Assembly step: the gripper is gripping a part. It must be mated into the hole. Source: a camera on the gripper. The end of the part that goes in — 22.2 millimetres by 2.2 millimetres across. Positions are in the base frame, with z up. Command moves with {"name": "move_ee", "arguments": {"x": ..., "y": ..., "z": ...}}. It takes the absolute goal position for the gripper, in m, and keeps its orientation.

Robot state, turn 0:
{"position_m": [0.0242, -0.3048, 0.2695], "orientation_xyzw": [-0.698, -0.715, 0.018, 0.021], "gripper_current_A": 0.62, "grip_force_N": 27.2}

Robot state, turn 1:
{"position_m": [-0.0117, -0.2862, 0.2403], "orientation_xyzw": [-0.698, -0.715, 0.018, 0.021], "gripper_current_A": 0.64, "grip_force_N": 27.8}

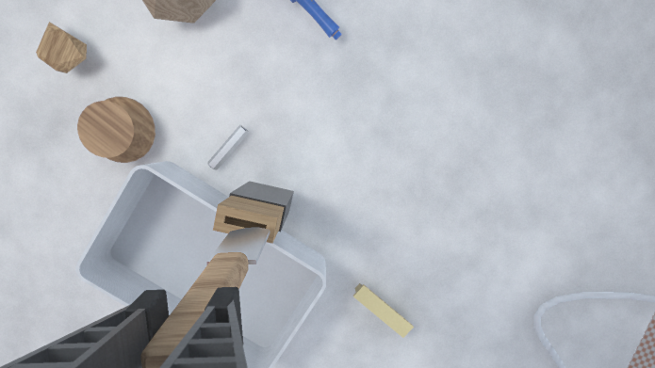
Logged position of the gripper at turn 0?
[0.0242, -0.3048, 0.2695]
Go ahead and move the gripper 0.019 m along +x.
{"name": "move_ee", "arguments": {"x": 0.0073, "y": -0.2862, "z": 0.2403}}
